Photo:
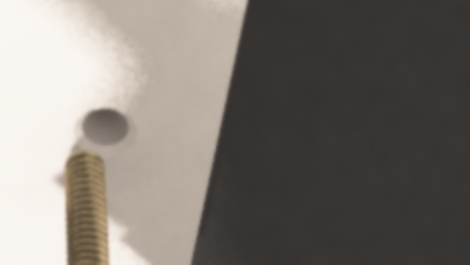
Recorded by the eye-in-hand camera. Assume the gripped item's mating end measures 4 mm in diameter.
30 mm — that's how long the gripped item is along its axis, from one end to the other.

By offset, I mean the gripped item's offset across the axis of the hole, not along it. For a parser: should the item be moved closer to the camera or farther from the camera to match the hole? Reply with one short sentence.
It should be moved closer to the camera.

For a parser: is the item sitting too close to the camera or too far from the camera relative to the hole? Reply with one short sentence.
It is too far from the camera.

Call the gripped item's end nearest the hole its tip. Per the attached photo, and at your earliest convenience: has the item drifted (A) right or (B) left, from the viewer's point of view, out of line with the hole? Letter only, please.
B

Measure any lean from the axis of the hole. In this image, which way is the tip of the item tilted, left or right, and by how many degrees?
Left, 2 degrees

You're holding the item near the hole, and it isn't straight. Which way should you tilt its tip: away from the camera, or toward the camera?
away

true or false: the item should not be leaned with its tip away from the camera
false
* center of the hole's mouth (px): [105, 132]
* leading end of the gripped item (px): [84, 164]
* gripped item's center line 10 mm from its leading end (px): [87, 241]
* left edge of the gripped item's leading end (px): [64, 164]
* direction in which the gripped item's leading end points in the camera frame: [0.03, -0.50, 0.87]
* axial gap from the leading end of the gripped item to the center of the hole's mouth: 0.0019 m
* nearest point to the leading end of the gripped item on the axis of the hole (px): [105, 145]
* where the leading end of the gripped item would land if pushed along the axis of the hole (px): [84, 151]
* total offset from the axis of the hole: 0.0031 m
